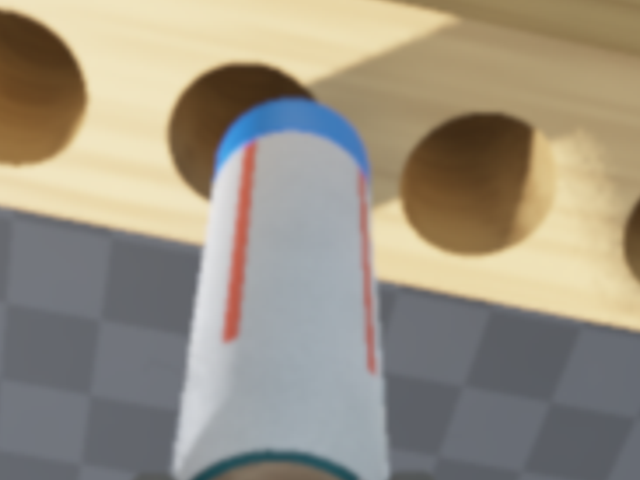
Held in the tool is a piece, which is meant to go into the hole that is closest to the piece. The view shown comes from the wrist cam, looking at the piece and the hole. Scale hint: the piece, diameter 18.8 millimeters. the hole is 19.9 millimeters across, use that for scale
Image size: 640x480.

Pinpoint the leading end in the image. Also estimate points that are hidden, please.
[293, 168]
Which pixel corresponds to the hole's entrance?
[246, 140]
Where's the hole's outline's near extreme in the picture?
[250, 60]
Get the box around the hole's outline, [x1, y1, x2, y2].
[166, 60, 327, 213]
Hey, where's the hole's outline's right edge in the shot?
[327, 145]
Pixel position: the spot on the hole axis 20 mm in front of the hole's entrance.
[239, 216]
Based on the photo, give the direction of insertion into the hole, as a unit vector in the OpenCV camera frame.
[0.03, -0.62, 0.78]
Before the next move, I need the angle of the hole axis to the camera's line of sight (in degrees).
24
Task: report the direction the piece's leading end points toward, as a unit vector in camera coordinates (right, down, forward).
[0.03, -0.63, 0.78]
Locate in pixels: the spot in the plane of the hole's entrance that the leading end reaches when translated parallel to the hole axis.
[293, 167]
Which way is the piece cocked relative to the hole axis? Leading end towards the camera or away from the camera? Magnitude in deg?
0°
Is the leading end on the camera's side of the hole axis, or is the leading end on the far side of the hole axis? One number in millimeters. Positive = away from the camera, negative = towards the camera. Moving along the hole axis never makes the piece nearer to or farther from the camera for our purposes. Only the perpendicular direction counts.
3
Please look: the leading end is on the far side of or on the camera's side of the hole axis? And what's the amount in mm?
3 mm to the far side
